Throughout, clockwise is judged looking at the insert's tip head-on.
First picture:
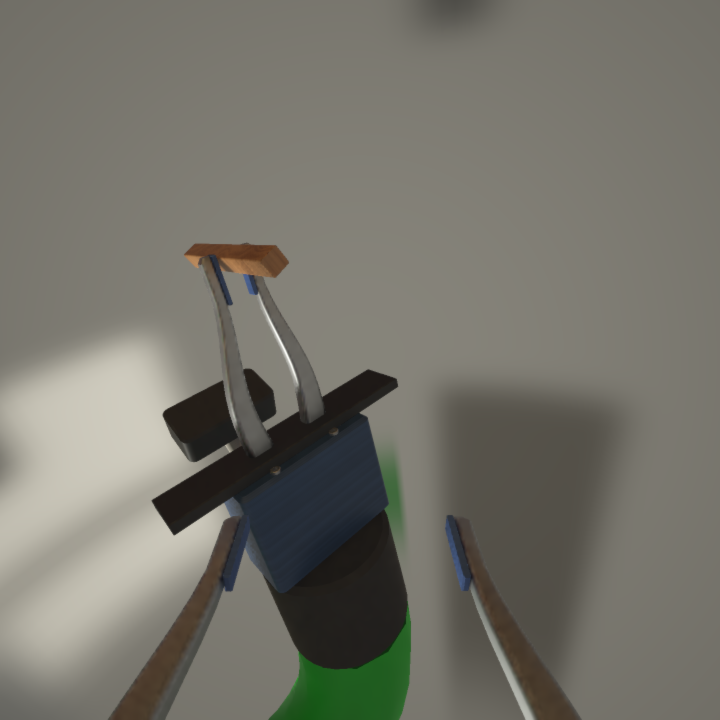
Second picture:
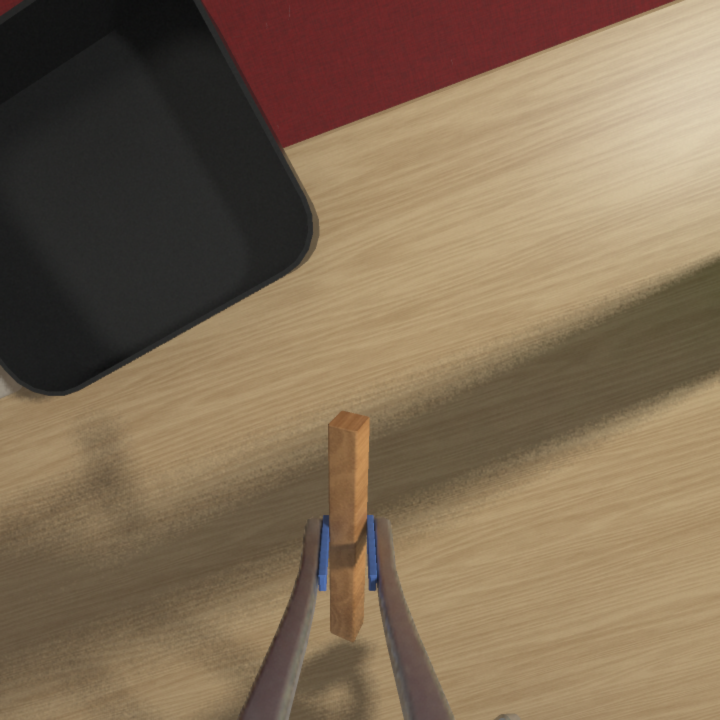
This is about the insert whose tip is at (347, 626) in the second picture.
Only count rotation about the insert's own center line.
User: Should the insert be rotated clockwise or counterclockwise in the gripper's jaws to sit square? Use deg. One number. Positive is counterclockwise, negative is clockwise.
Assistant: -25

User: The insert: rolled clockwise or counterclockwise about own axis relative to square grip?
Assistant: Counterclockwise

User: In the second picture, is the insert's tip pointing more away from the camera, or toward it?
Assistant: Away
